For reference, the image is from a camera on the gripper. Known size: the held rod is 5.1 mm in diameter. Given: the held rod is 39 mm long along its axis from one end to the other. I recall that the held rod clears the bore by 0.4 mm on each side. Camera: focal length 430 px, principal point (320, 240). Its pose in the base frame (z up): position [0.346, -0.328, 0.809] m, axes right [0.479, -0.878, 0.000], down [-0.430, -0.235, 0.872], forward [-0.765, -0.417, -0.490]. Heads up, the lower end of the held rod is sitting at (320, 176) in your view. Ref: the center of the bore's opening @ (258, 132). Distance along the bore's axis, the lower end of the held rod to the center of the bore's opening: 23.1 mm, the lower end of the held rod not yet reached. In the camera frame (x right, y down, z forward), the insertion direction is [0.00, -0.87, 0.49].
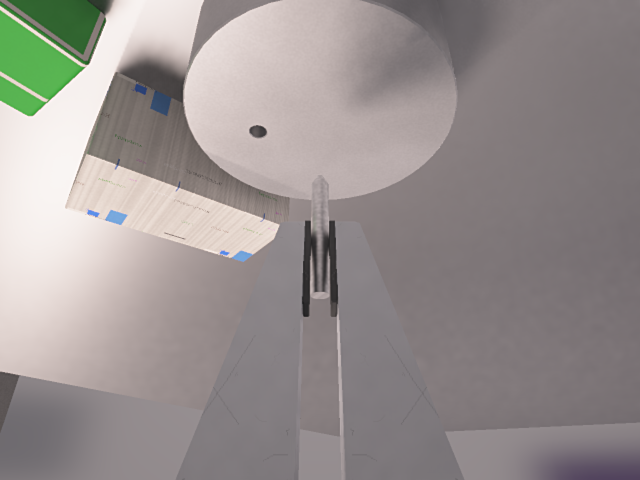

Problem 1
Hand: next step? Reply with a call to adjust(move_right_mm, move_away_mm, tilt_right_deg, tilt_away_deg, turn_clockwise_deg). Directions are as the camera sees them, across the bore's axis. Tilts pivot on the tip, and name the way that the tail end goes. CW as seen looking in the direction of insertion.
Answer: adjust(-20.6, 7.0, 0, 0, 0)

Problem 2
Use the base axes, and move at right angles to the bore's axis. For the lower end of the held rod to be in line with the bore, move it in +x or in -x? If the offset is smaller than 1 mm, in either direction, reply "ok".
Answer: -x

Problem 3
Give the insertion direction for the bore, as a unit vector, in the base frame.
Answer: [0.00, 0.00, -1.00]

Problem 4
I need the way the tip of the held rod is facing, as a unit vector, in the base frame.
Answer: [0.00, 0.00, -1.00]

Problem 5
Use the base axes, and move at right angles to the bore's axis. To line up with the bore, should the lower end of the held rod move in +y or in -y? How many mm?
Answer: +y, 16.3 mm

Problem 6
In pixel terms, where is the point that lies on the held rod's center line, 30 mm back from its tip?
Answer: (320, 264)

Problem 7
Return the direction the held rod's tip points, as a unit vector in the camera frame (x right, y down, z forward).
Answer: [0.00, -0.87, 0.49]

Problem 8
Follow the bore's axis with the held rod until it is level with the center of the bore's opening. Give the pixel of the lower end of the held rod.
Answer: (320, 121)

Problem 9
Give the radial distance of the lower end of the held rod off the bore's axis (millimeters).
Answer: 21.8 mm
